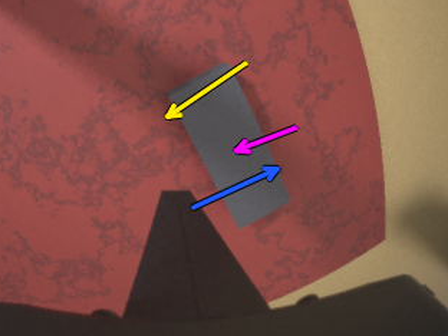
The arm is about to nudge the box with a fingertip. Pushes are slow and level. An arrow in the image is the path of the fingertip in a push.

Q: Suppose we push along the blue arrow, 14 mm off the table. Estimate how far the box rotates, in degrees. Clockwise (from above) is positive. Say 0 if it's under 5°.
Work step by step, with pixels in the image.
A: The push goes from [193, 207] to [277, 168].
In the image, it goes mostly right.
The center of mass is at [232, 149].
The push's line passes below the center of mass.
Pushing right, below the center of mass, turns it counterclockwise.
Answer: -43
